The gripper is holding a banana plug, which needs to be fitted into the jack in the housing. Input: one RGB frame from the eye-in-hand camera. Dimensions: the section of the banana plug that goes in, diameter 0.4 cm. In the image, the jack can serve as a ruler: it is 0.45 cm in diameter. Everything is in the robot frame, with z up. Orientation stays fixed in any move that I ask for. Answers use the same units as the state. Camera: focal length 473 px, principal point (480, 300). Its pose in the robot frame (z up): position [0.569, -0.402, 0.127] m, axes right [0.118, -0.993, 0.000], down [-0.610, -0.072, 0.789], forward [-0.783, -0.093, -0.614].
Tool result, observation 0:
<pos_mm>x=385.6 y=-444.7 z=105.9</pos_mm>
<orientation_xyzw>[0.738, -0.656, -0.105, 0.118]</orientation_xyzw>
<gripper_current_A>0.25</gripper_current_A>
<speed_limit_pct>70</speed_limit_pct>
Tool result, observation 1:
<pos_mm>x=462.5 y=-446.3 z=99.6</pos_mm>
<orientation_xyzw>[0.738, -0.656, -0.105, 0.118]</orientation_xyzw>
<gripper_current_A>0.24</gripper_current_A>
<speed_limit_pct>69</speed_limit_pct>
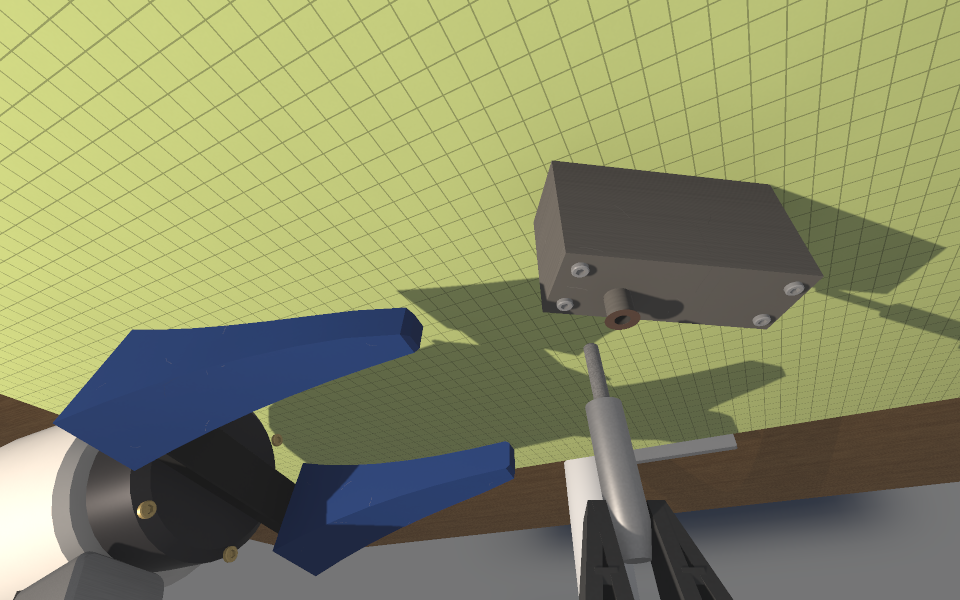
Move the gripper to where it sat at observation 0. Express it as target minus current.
x=-76.9 y=1.6 z=6.3
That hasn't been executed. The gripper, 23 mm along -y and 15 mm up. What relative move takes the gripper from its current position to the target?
x=0.0 y=-23.0 z=15.0
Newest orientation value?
[0.738, -0.656, -0.105, 0.118]
